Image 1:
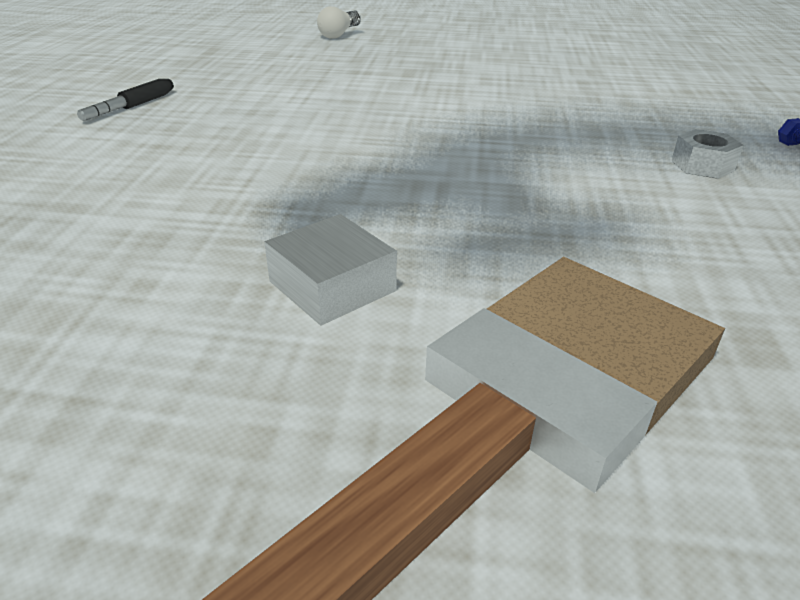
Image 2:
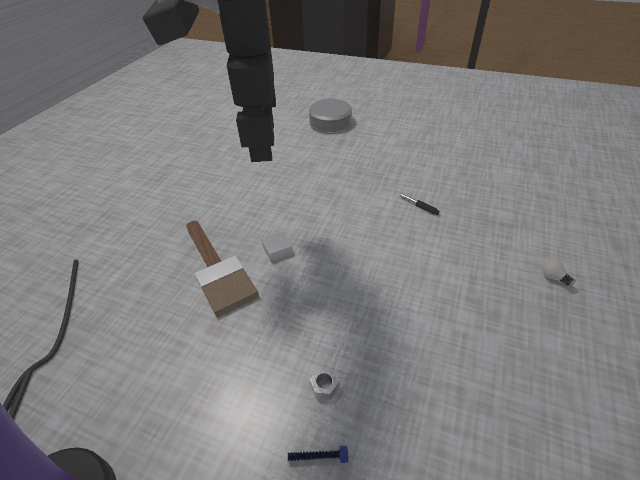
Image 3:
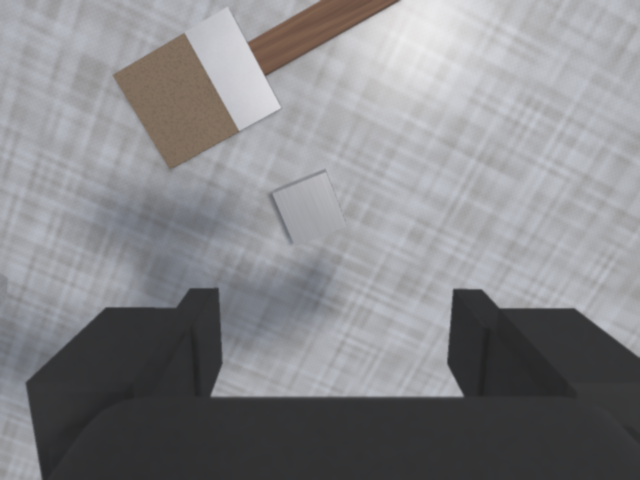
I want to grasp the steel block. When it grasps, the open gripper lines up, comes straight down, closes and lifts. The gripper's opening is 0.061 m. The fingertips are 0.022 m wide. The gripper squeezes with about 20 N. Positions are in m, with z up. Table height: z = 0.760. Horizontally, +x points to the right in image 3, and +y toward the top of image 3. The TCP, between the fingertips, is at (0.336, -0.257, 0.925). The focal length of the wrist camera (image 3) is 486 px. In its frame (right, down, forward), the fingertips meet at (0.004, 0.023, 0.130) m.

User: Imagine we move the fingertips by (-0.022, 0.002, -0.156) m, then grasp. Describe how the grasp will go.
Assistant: A finger hits the steel block on the way in.

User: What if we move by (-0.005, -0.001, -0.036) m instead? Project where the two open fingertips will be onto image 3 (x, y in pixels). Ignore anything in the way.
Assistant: (226, 284) and (406, 285)

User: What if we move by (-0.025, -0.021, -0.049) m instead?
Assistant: (182, 323) and (345, 323)

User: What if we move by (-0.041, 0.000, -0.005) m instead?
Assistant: (76, 319) and (298, 320)

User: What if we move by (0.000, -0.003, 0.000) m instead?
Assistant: (221, 335) and (448, 335)

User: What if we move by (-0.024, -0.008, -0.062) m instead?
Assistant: (190, 277) and (345, 277)

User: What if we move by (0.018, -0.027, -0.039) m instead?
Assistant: (294, 349) and (464, 349)

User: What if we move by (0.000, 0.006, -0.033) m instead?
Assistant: (239, 265) and (424, 265)
